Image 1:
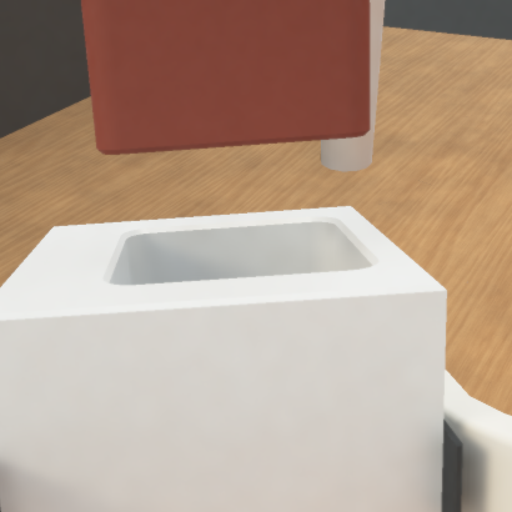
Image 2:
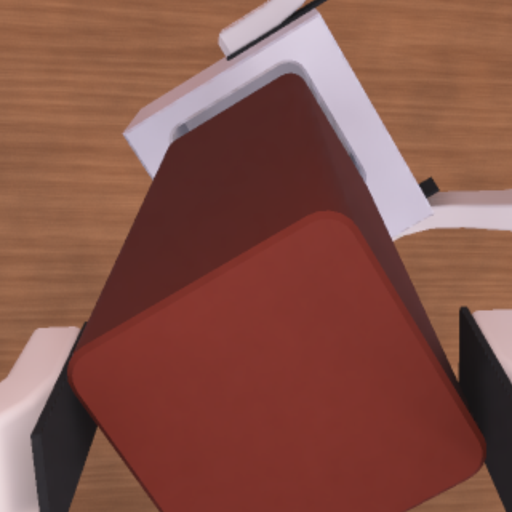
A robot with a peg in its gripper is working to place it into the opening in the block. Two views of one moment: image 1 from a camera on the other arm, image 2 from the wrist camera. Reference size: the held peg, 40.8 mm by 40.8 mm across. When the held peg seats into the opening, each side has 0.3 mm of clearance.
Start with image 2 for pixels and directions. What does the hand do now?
It's lined up and straight, so slide it straight in.

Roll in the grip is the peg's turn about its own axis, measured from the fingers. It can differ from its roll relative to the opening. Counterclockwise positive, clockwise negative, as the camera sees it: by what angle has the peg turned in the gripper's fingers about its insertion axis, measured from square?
29°

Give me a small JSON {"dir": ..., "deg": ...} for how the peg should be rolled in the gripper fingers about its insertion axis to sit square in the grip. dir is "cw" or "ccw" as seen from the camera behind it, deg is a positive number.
{"dir": "cw", "deg": 29}
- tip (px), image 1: [228, 134]
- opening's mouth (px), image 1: [234, 245]
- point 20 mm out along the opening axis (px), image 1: [228, 130]
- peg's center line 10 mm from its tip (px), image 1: [224, 73]
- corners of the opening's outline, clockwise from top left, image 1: [127, 230], [331, 216], [379, 266], [105, 285]
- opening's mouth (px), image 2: [268, 159]
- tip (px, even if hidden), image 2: [268, 174]
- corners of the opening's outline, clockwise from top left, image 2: [165, 134], [294, 56], [369, 183], [243, 257]
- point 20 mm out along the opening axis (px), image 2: [268, 175]
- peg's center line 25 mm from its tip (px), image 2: [269, 197]
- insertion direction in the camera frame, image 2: [0.00, -0.28, 0.96]
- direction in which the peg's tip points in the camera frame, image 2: [0.00, -0.28, 0.96]
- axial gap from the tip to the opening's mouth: 19 mm
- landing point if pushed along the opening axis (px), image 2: [268, 159]
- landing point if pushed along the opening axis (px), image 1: [234, 245]
